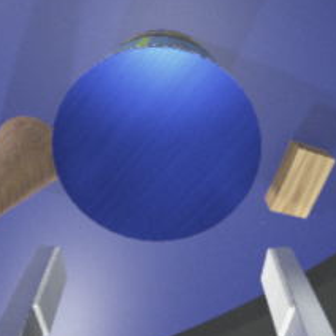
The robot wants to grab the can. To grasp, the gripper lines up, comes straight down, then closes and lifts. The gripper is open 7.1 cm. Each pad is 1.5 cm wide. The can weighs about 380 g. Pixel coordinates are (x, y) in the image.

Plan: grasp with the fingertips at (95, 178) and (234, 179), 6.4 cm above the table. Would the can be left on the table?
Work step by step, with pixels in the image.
Way in: clear.
The fingers overlap it by 4.6 cm from their tips.
They meet a corner or a slope.
That's too steep for friction to hold.
Answer: Yes
